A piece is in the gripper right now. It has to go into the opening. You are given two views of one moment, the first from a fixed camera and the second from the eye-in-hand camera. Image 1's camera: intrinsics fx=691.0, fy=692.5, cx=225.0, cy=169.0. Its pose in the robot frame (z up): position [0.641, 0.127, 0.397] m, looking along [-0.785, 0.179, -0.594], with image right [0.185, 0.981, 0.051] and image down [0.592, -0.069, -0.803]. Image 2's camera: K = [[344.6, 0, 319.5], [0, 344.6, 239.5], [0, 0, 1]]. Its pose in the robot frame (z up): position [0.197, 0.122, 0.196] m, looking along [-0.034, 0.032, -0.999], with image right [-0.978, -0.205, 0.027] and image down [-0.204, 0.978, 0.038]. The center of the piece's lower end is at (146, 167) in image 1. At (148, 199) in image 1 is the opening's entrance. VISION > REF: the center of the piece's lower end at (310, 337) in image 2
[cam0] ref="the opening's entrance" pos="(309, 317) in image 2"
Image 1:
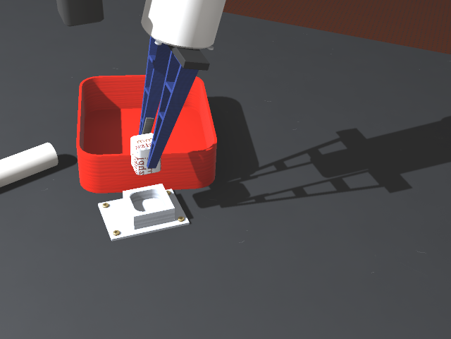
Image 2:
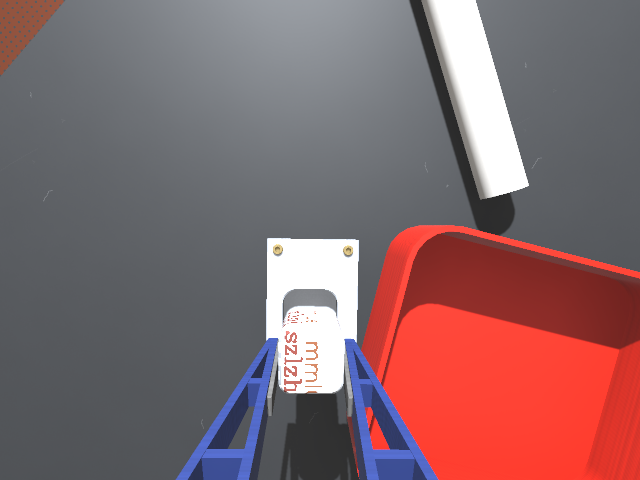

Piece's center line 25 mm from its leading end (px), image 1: (145, 141)
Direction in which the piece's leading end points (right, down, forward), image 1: [-0.05, 0.81, 0.59]
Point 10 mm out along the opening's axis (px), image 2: (309, 323)
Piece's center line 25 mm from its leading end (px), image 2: (311, 362)
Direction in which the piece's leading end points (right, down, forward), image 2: [-0.04, -0.04, 1.00]
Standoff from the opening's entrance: 34 mm
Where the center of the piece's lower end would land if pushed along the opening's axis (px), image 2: (310, 315)
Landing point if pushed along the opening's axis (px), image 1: (146, 199)
